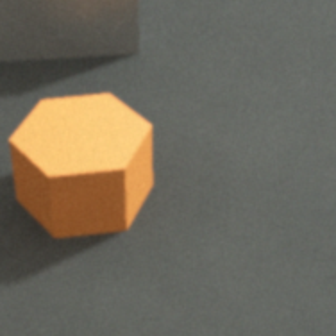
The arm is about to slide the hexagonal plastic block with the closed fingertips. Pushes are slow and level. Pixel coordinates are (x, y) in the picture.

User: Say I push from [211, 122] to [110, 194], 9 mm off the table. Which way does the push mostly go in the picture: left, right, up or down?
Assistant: left

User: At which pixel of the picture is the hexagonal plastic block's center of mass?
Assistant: [83, 163]

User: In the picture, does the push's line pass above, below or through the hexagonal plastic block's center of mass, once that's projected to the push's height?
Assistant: Below it

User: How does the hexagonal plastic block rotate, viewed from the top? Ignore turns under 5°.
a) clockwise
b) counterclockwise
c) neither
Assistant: a
